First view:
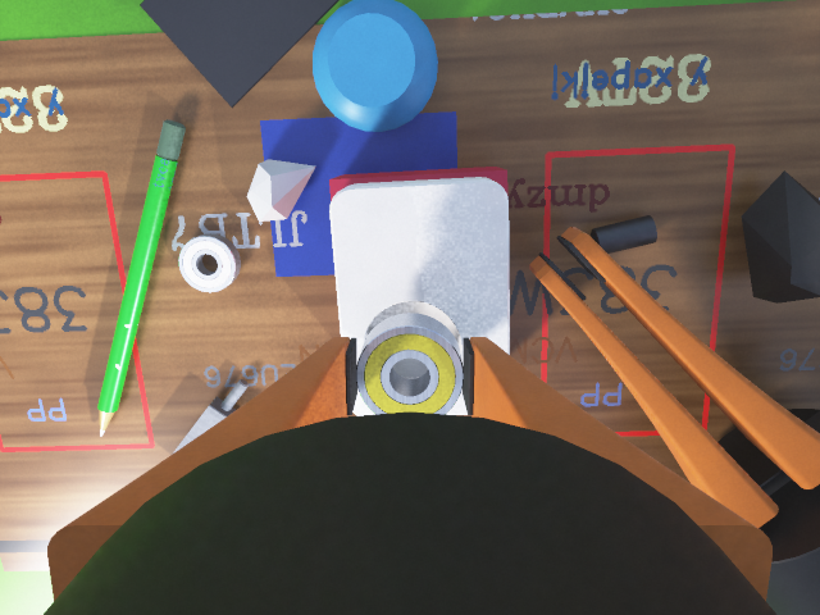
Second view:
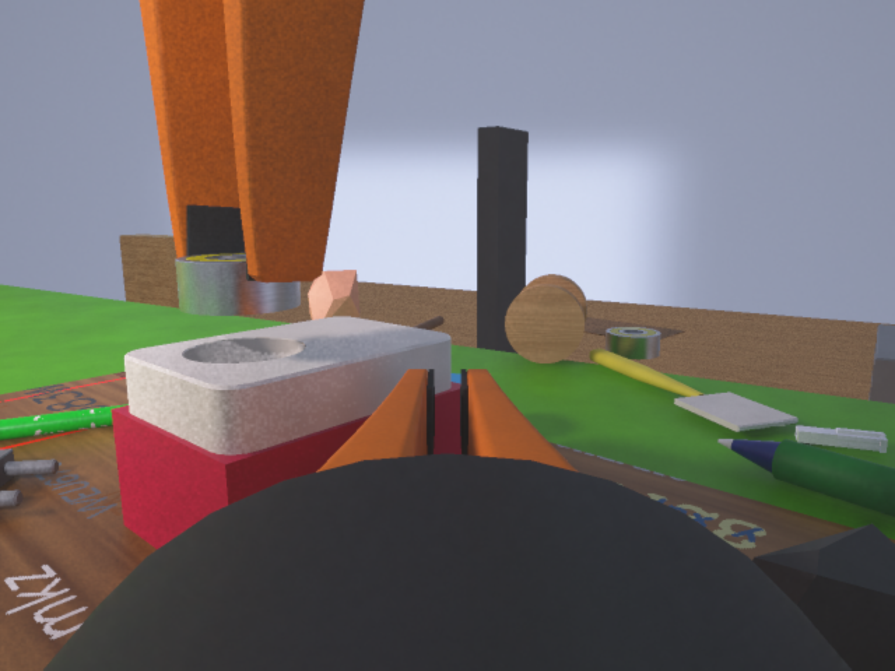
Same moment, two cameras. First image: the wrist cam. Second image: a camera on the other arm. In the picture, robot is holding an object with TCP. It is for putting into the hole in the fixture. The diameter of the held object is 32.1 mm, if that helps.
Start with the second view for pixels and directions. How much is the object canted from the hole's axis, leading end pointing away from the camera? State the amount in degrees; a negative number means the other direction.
0.0
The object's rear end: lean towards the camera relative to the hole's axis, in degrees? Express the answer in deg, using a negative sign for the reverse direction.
0.0
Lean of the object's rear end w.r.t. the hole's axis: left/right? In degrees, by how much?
0.0°
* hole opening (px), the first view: (412, 348)
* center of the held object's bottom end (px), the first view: (410, 361)
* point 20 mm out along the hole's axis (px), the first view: (410, 369)
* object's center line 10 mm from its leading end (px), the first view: (410, 373)
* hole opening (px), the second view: (245, 349)
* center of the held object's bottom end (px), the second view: (241, 305)
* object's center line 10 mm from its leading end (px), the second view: (239, 269)
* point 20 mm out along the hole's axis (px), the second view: (240, 278)
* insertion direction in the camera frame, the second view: [0.00, 0.98, 0.20]
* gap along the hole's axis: 12.3 mm
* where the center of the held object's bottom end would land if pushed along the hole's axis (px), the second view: (244, 349)
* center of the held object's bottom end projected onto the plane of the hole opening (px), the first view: (411, 348)
